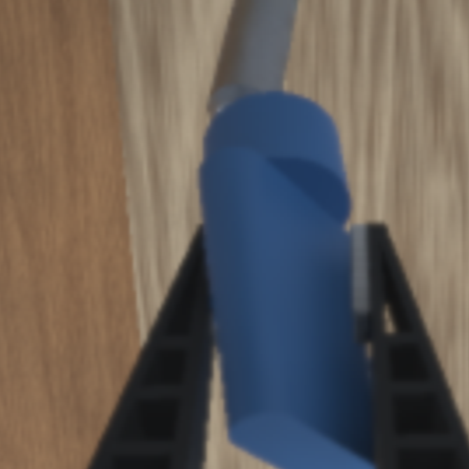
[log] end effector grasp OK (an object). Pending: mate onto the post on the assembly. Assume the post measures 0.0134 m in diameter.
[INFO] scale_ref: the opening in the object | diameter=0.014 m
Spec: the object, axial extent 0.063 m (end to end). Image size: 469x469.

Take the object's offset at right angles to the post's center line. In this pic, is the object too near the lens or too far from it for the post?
Too near
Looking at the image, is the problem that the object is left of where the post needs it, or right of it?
It's right of it.
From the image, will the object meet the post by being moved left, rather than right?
Yes
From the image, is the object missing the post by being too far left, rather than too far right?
No
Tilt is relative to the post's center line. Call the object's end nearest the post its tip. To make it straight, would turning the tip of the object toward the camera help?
Yes
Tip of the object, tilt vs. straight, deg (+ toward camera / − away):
-4.9°
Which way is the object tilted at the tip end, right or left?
Left
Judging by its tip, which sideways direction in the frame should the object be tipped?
Right
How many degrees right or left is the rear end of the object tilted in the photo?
10.9° right.
